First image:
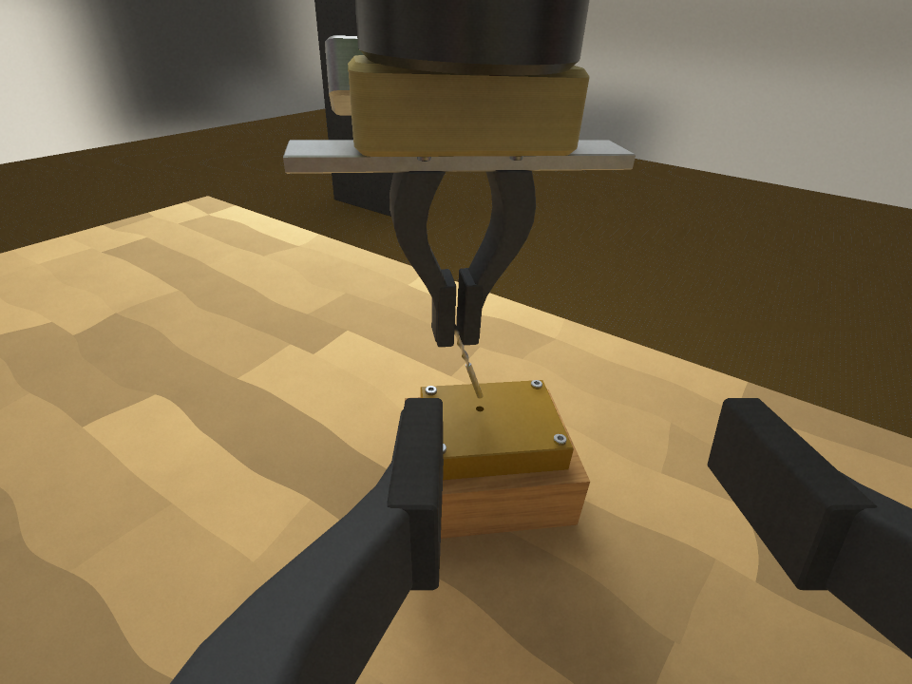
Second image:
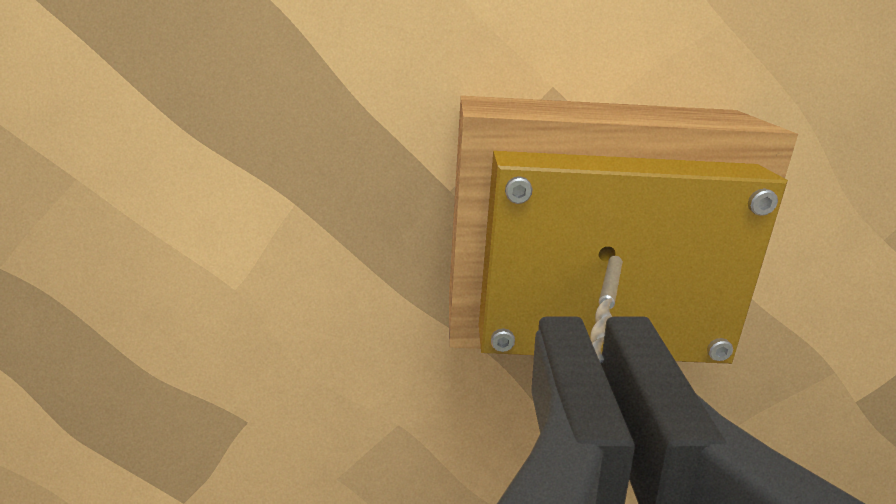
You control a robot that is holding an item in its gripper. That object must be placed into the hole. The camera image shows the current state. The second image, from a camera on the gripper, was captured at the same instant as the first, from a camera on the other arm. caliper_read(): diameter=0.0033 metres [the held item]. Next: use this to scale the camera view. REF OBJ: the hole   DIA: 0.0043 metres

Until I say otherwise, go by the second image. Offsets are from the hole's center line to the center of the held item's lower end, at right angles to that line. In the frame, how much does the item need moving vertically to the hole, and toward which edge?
1 mm, toward the bottom edge
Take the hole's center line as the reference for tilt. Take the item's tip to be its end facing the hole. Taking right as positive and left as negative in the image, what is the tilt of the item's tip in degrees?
19.6°
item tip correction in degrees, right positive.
-19.6
